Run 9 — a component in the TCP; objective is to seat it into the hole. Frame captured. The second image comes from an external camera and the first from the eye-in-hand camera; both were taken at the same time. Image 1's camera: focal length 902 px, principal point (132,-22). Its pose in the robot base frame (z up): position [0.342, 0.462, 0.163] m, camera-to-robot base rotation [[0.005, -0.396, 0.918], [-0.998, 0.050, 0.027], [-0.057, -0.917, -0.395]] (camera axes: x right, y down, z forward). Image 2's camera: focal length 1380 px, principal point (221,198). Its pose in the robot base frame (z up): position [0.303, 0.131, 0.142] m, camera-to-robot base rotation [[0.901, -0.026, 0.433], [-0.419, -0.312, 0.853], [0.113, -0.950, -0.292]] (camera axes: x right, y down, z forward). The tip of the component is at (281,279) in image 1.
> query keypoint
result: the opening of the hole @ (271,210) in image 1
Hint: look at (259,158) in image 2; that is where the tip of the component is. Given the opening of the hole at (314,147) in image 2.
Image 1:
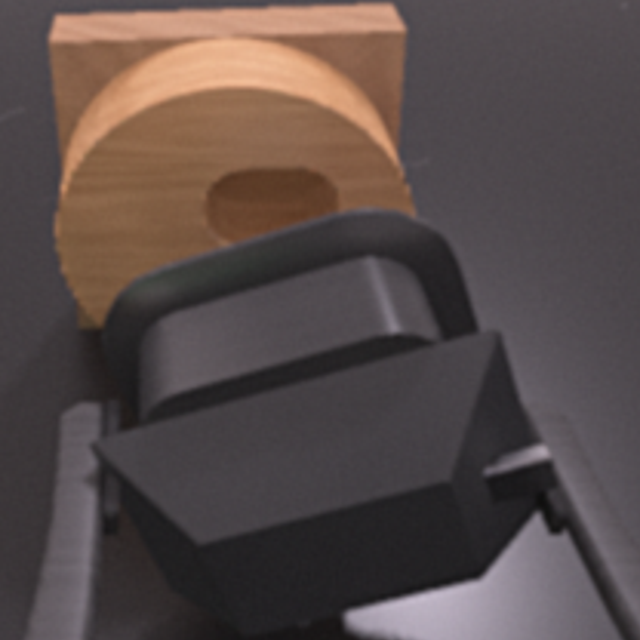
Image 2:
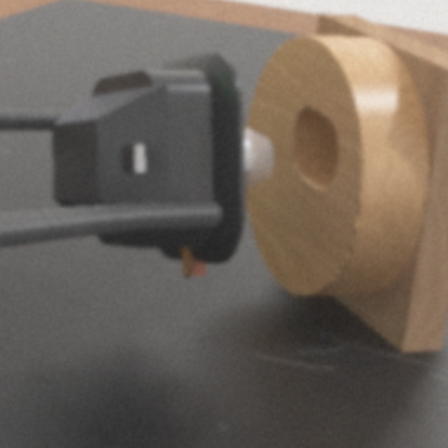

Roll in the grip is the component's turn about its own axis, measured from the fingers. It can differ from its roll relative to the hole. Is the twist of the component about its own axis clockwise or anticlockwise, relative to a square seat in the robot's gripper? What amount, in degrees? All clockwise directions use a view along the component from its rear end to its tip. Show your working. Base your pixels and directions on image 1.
Across its tip, its midline runs from (239,292) to (323,266)
Square in the fingers, that would run from (236,279) to (325,279)
So it's rolled about 21° anticlockwise
=> anticlockwise, 21 degrees
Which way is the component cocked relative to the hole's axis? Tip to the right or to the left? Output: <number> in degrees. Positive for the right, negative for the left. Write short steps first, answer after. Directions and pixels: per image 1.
Tip at (281,279)
50 mm back along its center line: (339,547)
If it were straight, that would be at (324,548)
The difference has a component of 14.7 px to the right
At about 7.72 px/mm, that's 14.7 / 7.72 = 1.9 mm
Its rear end leans asin(1.9 / 50) = 2° that way, so its tip points to the left
=> -2
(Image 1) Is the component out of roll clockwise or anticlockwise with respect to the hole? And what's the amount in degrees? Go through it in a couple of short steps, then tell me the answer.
Across its tip, its midline runs from (239,292) to (323,266)
Matched to the hole, that would run from (236,281) to (325,277)
So it's rolled about 18° anticlockwise
=> anticlockwise, 18 degrees
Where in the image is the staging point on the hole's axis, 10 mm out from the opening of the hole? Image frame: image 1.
(277,244)
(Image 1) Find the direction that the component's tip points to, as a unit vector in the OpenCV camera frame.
[0.00, -0.39, 0.92]
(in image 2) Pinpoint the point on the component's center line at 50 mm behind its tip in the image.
(81,161)
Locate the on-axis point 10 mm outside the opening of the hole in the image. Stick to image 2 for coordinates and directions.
(280,147)
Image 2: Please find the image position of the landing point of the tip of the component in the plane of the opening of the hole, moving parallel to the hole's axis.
(312,158)
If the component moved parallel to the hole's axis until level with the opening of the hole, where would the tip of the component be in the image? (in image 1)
(272,223)
